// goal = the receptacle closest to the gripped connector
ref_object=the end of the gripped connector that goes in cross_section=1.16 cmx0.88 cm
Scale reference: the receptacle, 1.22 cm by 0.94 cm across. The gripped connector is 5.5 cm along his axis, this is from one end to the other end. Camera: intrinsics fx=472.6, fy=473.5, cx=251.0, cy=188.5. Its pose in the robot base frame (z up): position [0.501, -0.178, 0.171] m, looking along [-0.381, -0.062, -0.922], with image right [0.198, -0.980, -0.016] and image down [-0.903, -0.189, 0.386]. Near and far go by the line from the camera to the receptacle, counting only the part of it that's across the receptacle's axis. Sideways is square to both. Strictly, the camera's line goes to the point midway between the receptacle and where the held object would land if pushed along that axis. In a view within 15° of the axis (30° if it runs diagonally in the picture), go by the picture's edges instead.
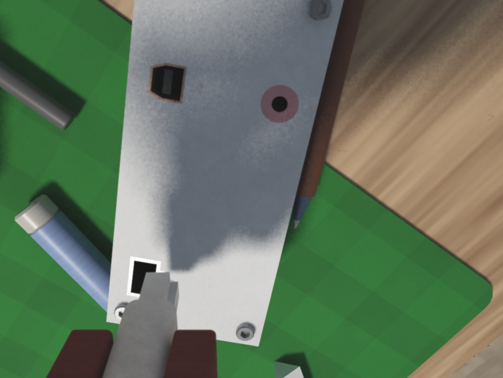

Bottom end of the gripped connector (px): [159, 288]
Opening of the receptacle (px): [143, 278]
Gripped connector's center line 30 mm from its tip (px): [142, 365]
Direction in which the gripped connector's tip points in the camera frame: [-0.05, -0.39, 0.92]
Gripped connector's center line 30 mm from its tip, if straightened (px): [134, 364]
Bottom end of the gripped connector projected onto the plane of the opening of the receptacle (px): [166, 268]
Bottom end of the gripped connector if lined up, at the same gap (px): [135, 299]
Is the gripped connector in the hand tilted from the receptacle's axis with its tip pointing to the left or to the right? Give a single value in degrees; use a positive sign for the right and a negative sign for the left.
-3.5
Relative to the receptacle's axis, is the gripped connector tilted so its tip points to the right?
No
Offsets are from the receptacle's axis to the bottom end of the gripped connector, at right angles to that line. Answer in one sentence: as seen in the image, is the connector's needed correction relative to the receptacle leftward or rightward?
Its needed correction is leftward.
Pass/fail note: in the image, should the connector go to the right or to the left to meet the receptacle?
To the left
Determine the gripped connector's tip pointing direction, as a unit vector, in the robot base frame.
[0.00, 0.06, -1.00]
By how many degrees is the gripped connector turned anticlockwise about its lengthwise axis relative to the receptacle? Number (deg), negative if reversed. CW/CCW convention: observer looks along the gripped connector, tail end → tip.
10.7
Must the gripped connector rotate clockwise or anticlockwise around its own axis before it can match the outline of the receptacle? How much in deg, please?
Clockwise, 10.7°
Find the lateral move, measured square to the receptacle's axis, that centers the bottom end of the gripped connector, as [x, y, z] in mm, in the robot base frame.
[-5.2, 6.6, 0.0]
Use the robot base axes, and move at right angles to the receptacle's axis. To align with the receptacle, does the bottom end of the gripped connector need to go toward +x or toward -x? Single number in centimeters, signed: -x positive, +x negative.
0.52
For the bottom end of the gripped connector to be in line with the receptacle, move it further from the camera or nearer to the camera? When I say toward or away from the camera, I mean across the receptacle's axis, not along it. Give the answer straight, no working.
Further
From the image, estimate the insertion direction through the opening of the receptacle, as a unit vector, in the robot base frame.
[0.00, 0.00, -1.00]
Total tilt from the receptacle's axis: 3.6°
